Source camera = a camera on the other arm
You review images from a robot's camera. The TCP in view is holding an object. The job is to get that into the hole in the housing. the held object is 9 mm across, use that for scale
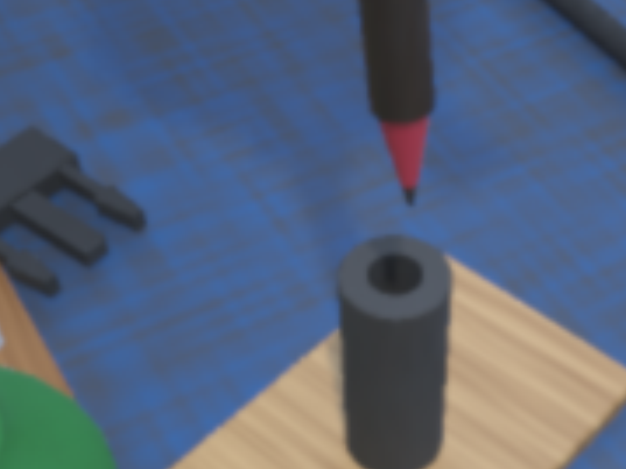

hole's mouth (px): (395, 274)
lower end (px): (410, 205)
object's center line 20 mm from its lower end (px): (400, 85)
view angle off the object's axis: 52°
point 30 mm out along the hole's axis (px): (396, 137)
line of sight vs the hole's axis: 43°
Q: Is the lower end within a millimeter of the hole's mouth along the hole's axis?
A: no
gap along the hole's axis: 28.6 mm
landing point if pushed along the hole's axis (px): (408, 333)
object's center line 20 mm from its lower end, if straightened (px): (412, 94)
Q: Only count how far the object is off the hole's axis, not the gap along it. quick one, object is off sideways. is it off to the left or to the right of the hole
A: to the right
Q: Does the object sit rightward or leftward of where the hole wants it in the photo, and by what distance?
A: Rightward, 2.3 mm
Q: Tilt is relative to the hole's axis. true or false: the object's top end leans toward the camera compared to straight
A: false
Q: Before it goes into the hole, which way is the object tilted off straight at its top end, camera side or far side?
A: Far side
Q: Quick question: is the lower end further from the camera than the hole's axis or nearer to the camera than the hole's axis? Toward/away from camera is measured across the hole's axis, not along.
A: nearer
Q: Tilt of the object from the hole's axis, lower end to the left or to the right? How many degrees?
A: 5° right
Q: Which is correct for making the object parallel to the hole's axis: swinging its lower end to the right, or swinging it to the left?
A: left
